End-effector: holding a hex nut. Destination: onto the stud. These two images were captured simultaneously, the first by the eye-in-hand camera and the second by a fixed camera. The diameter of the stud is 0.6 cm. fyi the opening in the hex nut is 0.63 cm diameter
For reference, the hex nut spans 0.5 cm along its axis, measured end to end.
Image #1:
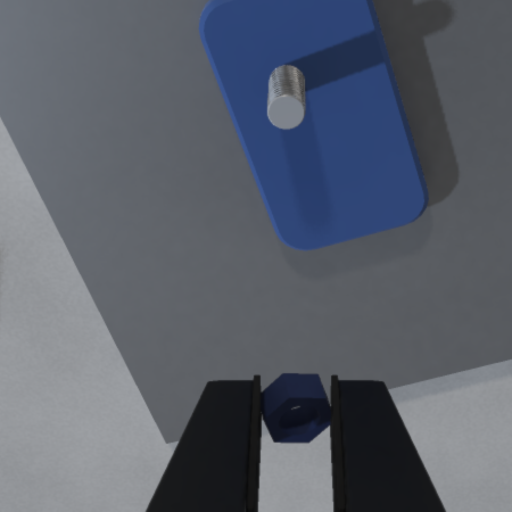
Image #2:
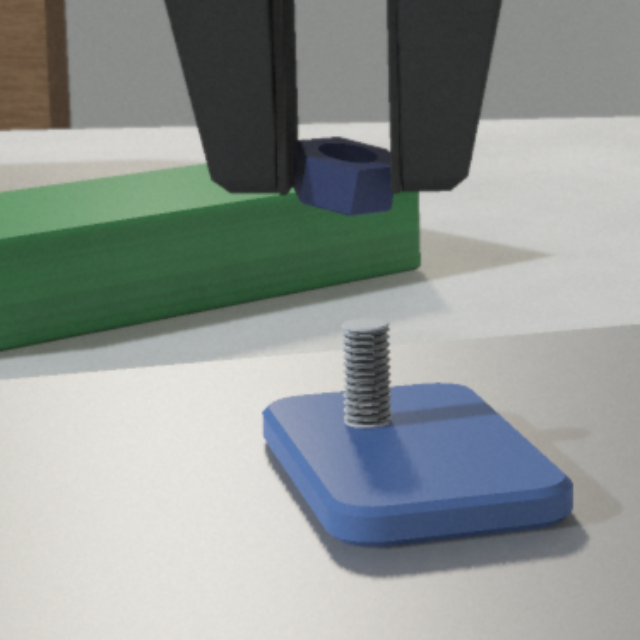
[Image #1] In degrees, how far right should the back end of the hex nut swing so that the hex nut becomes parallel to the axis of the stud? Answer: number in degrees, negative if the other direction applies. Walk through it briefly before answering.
Leading end at (292, 394)
10 mm back along its center line: (306, 447)
If it were straight, that would be at (292, 442)
The difference has a component of 14.3 px right
At about 7.02 px/mm, that's 14.3 / 7.02 = 2.0 mm
Its back end leans asin(2.0 / 10) = 12° that way, so its leading end points left
Answer: -12
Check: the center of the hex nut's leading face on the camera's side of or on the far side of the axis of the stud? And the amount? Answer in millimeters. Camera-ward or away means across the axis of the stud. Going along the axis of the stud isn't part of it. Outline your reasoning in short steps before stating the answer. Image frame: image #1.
Image #1: leading end at (292, 394), stud at (286, 112)
Image #2: leading end at (340, 199), stud at (365, 323)
Let g be the gap along the axis, d the offset away from image #1's camera, and s the offset to the right in image #1
s ≈ 1.4 mm
In image #1 it looks 42.5 mm out along the axis: 0.41 g + 0.91 d - 0.01 s = 42.5
In image #2 it looks 13.0 mm out along the axis: 0.97 g - 0.23 d - 0.02 s = 13.0
Solving: g = 22.1 mm, d = 36.7 mm
Answer: Far side, 36.7 mm
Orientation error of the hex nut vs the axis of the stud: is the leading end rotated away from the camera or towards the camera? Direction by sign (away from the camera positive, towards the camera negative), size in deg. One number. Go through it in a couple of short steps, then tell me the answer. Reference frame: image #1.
If it were straight, the hex nut would be seen about 41° from end-on
It's seen about 49° from end-on
Its back end leans 49 - 41 = 8° away from the camera, so its leading end points towards the camera
Answer: -8
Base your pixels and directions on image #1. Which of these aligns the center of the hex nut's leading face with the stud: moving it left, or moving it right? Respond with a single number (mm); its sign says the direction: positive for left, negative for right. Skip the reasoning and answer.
1.4
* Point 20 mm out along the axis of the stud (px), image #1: (284, 174)
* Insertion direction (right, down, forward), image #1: [0.00, -0.47, 0.88]
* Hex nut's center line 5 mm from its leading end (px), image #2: (348, 153)
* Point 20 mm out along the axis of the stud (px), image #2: (361, 162)
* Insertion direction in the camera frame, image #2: [0.01, 0.99, 0.16]
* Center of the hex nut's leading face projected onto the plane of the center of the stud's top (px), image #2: (345, 404)
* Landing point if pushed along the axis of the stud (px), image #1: (292, 308)
